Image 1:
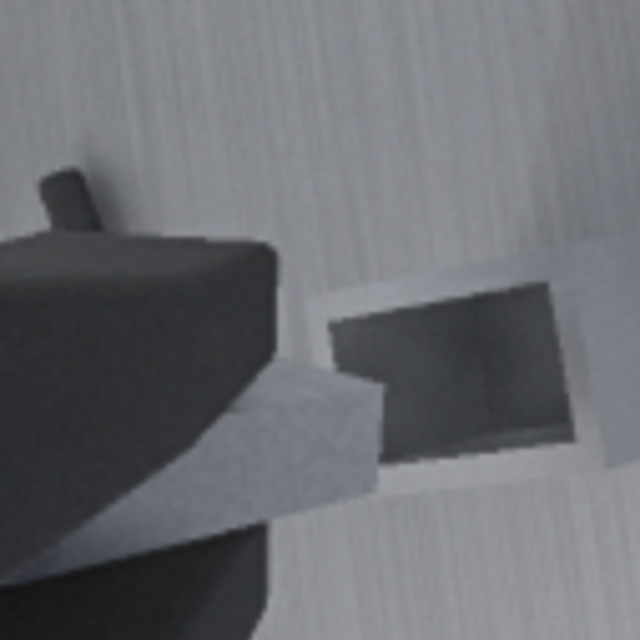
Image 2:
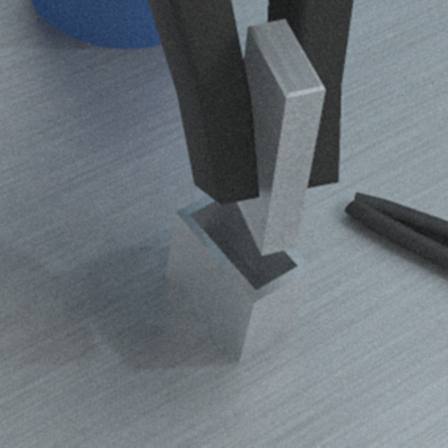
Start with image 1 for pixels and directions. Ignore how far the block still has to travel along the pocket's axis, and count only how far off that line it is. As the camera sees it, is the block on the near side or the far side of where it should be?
the far side
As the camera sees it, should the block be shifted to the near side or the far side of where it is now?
the near side
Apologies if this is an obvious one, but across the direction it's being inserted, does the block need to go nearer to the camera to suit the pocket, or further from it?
nearer
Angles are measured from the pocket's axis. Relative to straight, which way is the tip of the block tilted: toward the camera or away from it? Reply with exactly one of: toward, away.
away
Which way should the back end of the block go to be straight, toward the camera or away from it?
Away from the camera, by 3°.
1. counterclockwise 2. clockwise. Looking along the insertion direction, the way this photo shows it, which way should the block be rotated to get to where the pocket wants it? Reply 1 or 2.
1
